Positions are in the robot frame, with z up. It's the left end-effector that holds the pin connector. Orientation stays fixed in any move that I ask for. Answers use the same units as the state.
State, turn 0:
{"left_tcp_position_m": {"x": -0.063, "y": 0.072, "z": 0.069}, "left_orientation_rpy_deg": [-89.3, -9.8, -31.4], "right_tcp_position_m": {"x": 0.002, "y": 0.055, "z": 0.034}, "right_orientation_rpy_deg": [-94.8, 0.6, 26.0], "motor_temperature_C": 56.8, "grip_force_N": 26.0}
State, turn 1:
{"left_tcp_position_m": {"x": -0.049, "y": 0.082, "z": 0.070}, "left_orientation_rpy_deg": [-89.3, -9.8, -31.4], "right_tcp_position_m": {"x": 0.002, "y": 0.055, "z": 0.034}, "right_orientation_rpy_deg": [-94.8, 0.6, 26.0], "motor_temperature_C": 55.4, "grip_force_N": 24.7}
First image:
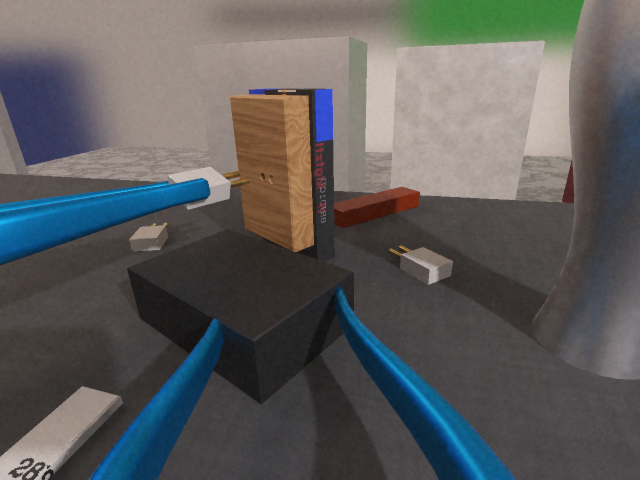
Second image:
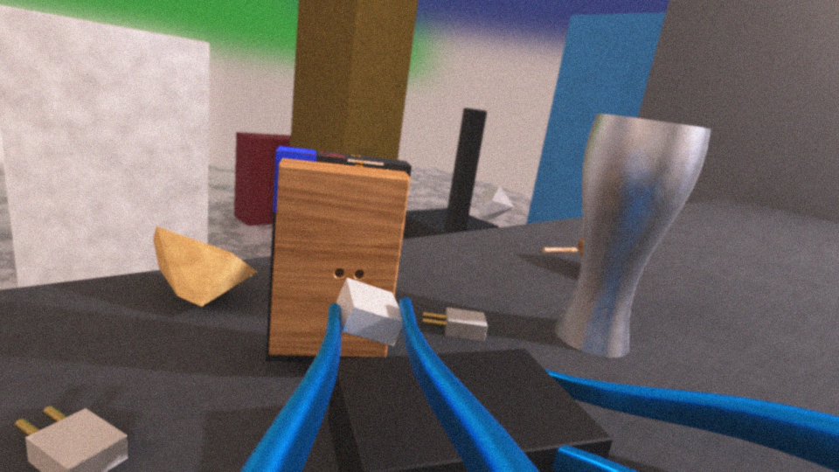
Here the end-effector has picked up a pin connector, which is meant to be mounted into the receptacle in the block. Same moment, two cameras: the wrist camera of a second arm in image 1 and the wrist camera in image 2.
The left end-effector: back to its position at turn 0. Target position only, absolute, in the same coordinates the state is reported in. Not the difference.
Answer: {"x": -0.063, "y": 0.072, "z": 0.069}
